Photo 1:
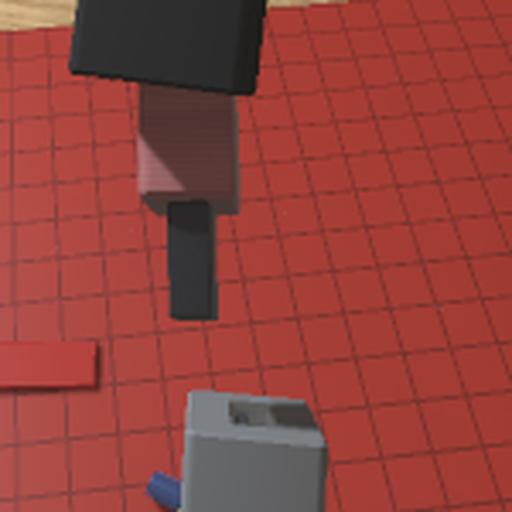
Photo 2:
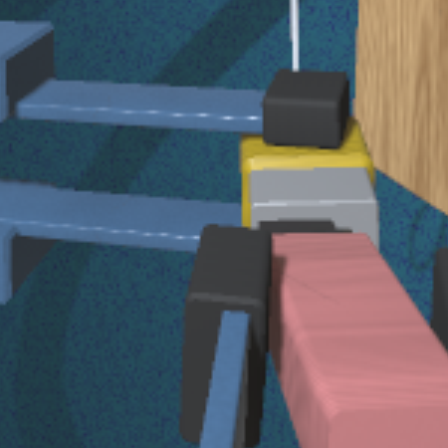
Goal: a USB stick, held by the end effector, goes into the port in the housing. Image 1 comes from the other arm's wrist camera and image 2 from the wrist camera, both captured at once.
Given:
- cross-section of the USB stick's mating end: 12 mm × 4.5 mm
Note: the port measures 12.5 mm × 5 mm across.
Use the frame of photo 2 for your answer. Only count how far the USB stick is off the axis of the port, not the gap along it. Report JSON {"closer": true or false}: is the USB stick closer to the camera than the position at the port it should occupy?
{"closer": true}
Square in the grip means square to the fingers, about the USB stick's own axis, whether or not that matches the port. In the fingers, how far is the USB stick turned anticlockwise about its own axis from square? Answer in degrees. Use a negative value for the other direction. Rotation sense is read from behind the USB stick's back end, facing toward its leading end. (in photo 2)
1
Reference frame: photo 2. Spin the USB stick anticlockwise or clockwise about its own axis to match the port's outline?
Anticlockwise
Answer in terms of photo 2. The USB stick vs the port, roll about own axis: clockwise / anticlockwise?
Clockwise
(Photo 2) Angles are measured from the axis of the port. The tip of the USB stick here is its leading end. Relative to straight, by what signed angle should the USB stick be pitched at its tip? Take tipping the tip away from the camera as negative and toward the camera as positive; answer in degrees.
+4°
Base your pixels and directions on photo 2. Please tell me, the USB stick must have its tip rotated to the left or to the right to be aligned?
To the right.
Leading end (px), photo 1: (194, 320)
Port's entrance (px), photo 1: (251, 413)
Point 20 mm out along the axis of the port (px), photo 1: (261, 227)
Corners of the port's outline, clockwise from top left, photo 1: (227, 399), (271, 403), (278, 428), (230, 424)
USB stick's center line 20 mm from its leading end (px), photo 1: (191, 136)
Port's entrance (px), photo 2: (315, 244)
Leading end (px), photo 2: (294, 234)
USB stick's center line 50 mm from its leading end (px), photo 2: (394, 438)
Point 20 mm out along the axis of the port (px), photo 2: (328, 316)
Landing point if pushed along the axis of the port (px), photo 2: (290, 204)
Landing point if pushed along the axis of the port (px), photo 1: (188, 415)
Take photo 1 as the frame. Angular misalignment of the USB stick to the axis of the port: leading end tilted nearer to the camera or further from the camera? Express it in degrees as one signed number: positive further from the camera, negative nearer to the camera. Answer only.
-8
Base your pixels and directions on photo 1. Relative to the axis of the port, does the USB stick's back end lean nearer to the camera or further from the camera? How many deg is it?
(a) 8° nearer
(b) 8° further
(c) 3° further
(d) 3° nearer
b
